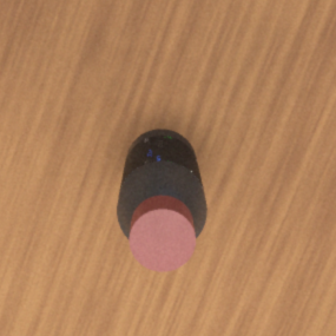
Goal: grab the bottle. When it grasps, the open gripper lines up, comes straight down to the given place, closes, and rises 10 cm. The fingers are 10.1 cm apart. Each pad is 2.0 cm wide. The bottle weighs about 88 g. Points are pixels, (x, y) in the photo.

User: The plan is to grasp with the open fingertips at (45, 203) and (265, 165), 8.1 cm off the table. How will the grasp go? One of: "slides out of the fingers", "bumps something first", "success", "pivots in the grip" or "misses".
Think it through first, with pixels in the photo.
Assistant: Way in: clear.
The fingers overlap it by 2.0 cm from their tips.
They meet a corner or a slope.
That's too steep for friction to hold.
Answer: slides out of the fingers
